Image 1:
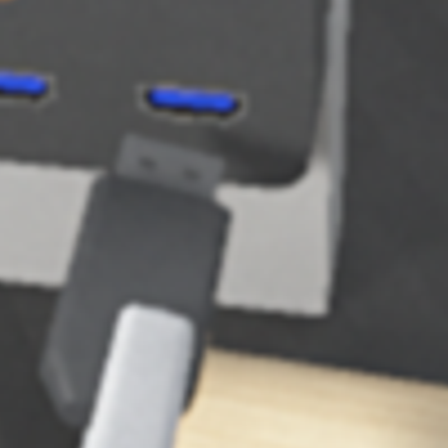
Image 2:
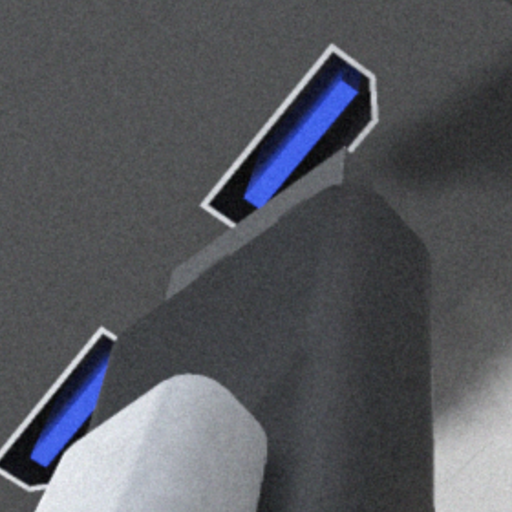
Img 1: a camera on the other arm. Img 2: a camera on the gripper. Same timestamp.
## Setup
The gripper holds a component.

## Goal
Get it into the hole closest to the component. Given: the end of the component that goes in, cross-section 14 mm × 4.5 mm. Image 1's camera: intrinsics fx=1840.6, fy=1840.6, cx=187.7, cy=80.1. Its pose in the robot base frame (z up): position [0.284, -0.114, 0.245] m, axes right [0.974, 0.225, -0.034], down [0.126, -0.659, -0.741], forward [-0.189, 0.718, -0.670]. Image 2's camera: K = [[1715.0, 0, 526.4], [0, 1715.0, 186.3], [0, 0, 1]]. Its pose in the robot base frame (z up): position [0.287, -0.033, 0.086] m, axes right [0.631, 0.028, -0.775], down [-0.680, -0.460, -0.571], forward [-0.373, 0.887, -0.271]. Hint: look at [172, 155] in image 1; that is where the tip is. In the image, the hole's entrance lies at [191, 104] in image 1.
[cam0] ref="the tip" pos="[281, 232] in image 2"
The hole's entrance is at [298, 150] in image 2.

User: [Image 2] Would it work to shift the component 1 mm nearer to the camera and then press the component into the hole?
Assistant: No. Tilt the component's back end 3 degrees to the left, pivoting on its tip. Turn it 14 degrees anticlockwise, as seen from its back end. Then make that move, and push it straight in.
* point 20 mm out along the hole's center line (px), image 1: [165, 205]
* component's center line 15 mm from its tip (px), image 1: [152, 239]
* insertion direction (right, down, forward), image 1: [0.17, -0.66, 0.73]
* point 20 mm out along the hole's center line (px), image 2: [258, 292]
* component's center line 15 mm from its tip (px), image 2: [262, 363]
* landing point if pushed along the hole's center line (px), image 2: [299, 168]
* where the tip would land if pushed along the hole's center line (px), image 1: [184, 108]
